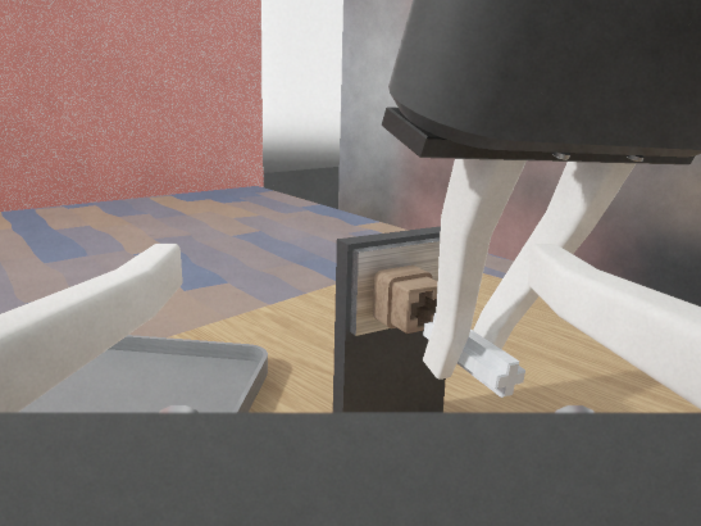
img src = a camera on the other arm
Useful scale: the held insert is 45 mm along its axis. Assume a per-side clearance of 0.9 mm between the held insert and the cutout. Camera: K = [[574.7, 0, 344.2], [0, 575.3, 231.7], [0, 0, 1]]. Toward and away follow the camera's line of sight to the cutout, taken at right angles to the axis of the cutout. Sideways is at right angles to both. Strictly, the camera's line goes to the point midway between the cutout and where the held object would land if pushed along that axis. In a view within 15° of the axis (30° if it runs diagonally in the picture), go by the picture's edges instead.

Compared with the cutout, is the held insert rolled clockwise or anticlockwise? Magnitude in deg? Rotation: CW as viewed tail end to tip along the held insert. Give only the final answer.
Clockwise, 3 degrees

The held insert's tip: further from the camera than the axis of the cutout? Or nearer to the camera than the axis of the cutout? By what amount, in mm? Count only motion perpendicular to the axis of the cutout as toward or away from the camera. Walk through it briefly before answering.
Tip at (436, 326), cutout at (425, 309)
Gap along the axis ≈ 7.4 mm
Pushed straight in, it lands at (425, 320)
Its miss has a component of 5.6 px further from the camera
Scale that way ≈ 1.71 px/mm
Offset = 5.6 / 1.71 = 3.3 mm
Final answer: Further, 3.3 mm

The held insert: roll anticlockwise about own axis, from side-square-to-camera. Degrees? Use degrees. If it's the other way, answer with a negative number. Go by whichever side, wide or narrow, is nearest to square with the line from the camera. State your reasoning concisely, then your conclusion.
Across its tip, its midline runs from (434, 340) to (438, 313)
Square to the camera, that would run from (428, 338) to (444, 314)
So it's rolled about 34° anticlockwise
Final answer: 34

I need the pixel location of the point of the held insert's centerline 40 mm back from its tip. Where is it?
(502, 373)

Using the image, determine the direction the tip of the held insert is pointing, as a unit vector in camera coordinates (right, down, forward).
[-0.46, -0.28, 0.84]

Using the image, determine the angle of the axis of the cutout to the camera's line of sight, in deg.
44 degrees

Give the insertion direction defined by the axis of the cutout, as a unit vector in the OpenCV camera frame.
[-0.50, -0.23, 0.84]

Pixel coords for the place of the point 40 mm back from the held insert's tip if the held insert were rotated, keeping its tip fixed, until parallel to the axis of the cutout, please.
(506, 367)
